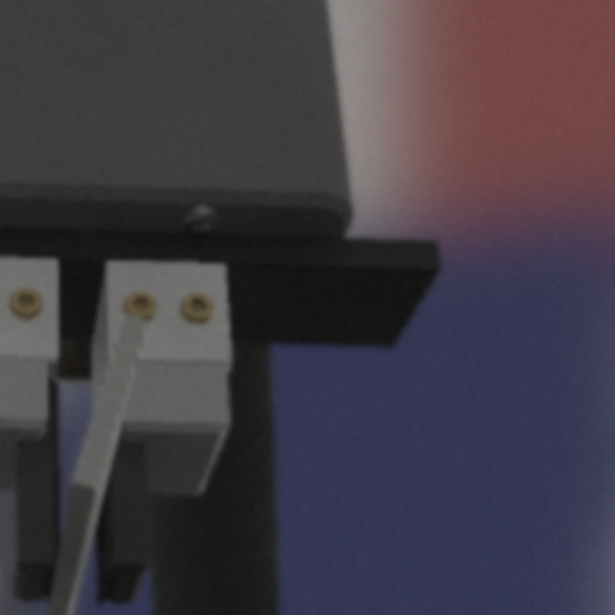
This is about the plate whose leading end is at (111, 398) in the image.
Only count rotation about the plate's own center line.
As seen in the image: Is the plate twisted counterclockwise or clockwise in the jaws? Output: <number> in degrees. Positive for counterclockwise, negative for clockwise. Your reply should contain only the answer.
-16
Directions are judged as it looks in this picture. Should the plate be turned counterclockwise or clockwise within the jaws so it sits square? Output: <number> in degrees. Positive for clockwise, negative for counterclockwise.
-16
